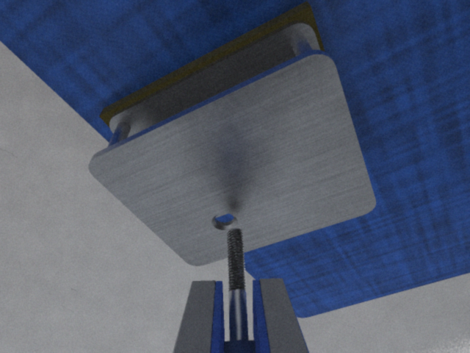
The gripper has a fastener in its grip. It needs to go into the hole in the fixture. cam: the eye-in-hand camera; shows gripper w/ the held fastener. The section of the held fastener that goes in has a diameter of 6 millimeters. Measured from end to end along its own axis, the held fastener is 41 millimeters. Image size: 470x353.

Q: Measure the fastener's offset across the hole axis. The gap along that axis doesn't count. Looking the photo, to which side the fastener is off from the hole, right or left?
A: Right
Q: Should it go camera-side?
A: No.
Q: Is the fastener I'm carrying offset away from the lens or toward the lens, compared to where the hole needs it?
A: It's offset toward the lens.
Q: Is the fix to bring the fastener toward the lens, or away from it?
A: Away from the lens, 1.8 mm.
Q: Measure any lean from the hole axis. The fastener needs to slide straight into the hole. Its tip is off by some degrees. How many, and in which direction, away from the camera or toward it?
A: 16 degrees, toward the camera.
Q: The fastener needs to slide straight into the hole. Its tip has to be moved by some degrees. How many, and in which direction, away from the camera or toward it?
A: 16 degrees, away from the camera.
